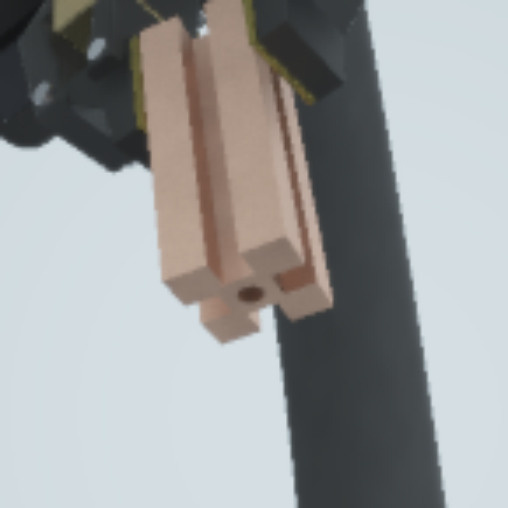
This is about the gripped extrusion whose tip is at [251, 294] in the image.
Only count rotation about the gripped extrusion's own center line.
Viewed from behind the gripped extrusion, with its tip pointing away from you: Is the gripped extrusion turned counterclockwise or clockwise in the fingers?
counterclockwise
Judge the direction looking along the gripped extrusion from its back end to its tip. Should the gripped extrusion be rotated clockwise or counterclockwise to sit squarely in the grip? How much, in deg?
14.6° clockwise
